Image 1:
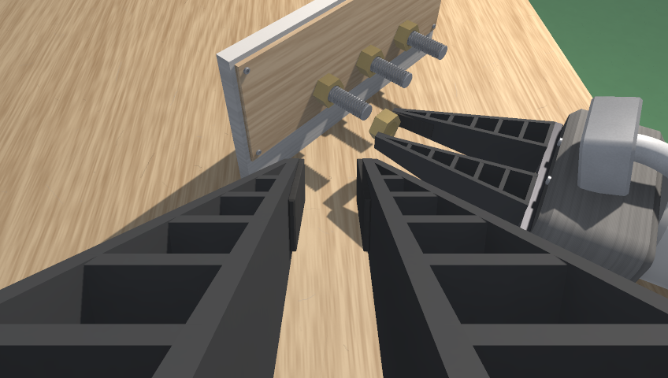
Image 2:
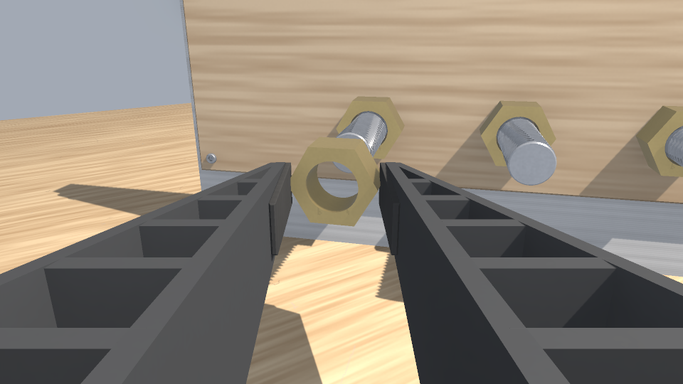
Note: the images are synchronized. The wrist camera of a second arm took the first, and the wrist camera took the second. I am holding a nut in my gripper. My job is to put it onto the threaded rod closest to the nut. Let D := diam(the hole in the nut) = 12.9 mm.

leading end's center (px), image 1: (378, 123)
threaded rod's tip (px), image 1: (367, 113)
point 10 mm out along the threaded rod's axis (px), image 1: (379, 119)
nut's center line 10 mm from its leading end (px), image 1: (390, 130)
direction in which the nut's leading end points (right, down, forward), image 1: [-0.75, -0.52, 0.40]
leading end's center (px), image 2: (341, 174)
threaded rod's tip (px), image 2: (349, 153)
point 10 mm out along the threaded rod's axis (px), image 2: (341, 164)
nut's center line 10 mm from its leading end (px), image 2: (331, 187)
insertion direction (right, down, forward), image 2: [0.23, -0.34, 0.91]
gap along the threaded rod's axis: 10.1 mm
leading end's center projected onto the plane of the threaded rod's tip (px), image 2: (349, 163)
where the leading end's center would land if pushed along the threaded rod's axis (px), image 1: (366, 116)

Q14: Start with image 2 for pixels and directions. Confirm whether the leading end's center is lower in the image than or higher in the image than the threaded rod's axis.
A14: lower

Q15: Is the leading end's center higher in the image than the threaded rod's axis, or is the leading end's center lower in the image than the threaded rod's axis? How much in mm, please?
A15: lower, 2.7 mm

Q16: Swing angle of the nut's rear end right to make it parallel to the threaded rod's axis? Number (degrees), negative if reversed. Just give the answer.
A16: 0
